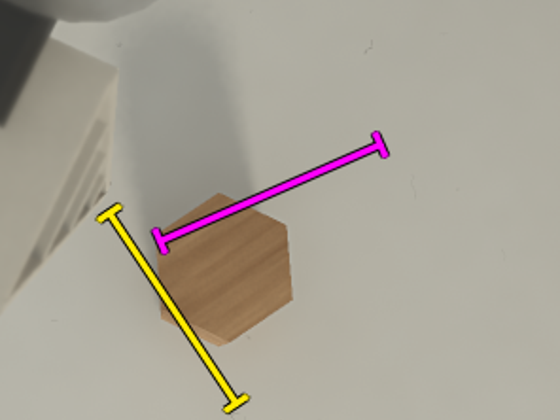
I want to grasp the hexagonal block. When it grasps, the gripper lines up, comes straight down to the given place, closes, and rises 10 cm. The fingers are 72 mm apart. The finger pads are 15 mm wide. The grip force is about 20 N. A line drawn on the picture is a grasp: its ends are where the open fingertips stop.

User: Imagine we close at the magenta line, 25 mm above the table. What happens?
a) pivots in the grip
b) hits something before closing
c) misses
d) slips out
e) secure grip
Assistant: b
